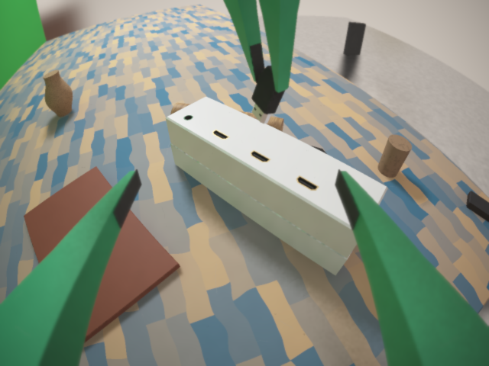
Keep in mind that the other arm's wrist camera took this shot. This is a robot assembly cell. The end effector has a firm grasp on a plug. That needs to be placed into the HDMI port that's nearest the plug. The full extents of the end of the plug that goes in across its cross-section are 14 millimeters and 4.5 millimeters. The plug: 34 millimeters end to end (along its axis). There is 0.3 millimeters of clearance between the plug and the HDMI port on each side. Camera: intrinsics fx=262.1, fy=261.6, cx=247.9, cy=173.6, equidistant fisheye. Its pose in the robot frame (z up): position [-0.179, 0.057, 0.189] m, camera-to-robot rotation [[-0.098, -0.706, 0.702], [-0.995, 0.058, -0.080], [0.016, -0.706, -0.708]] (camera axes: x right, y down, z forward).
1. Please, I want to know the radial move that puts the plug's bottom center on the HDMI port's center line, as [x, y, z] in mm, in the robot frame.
[6.2, -3.1, 0.0]

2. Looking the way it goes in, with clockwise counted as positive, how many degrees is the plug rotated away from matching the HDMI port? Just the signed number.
+18

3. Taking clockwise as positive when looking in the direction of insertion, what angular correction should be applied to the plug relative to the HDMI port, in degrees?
-18°

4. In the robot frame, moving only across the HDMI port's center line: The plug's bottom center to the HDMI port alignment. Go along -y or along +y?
-y

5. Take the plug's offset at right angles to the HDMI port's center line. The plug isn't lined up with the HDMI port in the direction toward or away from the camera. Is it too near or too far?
Too near

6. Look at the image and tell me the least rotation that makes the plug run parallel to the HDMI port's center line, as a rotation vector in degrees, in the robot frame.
[-15, 6, 0]

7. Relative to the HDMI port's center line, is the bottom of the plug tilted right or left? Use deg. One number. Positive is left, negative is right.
16

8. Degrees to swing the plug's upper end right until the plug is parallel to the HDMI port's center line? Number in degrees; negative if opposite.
-16

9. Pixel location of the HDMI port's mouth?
[259, 156]

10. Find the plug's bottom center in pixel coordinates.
[258, 116]

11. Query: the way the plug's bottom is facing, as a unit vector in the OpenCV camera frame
[-0.28, 0.62, 0.73]

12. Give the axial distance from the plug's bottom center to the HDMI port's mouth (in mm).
39.0 mm

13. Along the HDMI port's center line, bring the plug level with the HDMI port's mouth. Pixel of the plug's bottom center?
[256, 162]

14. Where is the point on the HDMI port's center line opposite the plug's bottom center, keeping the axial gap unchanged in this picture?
[262, 111]

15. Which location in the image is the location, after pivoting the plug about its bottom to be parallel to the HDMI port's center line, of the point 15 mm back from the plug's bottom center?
[259, 95]
